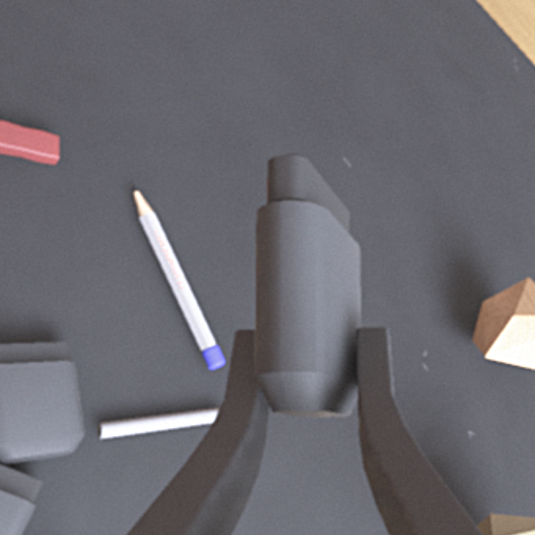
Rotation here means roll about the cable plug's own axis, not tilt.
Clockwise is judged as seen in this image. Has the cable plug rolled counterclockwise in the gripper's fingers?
Yes
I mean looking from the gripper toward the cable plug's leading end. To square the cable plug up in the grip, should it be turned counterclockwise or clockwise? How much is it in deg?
Clockwise, 15 degrees
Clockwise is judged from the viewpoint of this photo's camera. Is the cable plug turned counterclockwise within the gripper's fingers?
Yes
